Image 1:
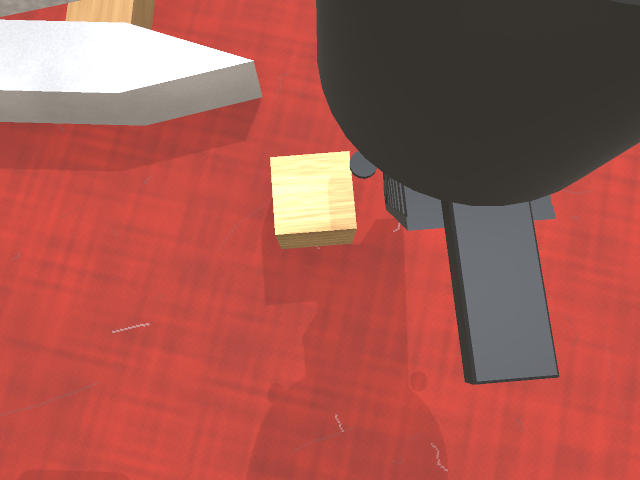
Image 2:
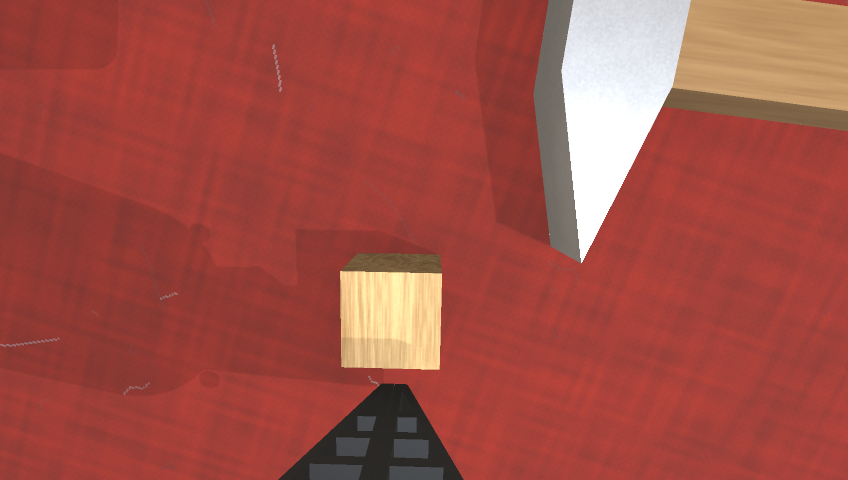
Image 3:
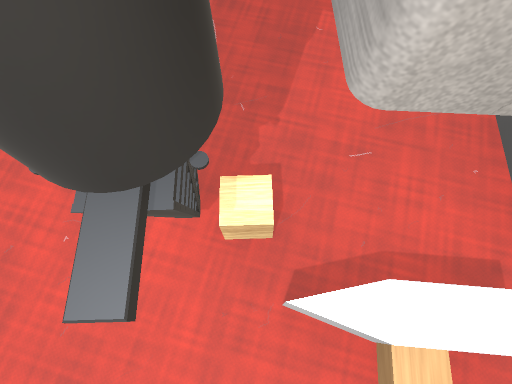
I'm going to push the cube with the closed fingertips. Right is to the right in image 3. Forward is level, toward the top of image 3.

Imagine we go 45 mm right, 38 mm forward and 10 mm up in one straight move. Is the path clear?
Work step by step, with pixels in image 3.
Path of the gripper's tip: (191, 210) to (275, 138)
Height above the table: 12 mm to 22 mm
After 15 mm, a finger hits the cube at (220, 194).
Answer: No.
